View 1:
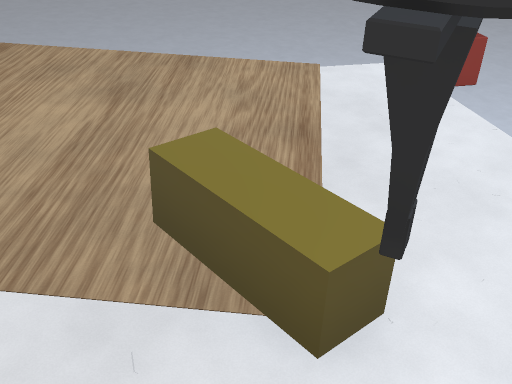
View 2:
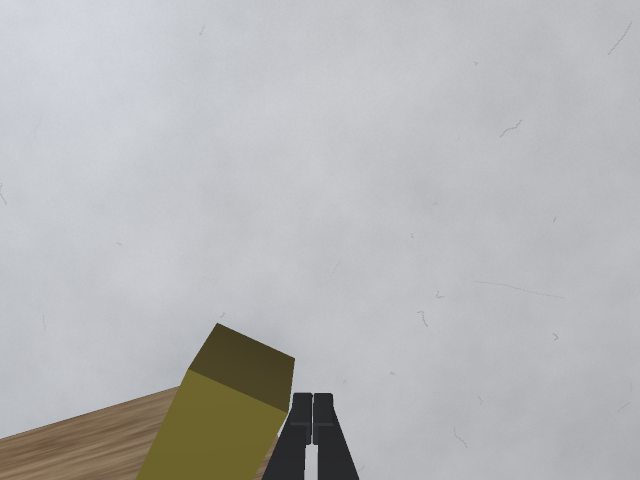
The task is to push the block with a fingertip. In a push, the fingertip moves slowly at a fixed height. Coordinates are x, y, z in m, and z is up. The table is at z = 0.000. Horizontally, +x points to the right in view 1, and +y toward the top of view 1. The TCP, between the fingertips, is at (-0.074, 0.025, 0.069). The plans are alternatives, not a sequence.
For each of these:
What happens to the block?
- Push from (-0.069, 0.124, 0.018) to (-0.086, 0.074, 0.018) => It slides, and turns clockwise by about 25° (seen from above).
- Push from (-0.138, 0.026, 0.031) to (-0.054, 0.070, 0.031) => It slides, and turns counterclockwise by about 35° (seen from above).
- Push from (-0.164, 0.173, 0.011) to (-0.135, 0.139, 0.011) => It slides along with almost no turn.
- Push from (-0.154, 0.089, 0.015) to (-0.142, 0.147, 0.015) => It slides, and turns clockwise by about 25° (seen from above).
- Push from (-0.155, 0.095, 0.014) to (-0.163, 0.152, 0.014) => It slides, and turns clockwise by about 15° (seen from above).
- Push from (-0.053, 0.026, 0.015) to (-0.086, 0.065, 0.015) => It slides along with almost no turn.
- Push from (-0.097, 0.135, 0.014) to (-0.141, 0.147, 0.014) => It slides, and turns counterclockwise by about 15° (seen from above).
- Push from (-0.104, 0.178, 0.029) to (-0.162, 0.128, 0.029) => It slides, and turns counterclockwise by about 35° (seen from above).
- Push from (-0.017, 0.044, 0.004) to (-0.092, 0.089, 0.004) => It slides along with almost no turn.
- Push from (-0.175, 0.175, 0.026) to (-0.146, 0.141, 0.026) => It slides along with almost no turn.
